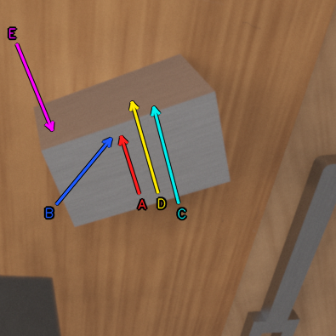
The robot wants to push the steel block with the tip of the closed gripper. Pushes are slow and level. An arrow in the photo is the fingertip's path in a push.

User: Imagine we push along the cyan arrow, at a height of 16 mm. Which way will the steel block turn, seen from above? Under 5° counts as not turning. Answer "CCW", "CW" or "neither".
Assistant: CCW
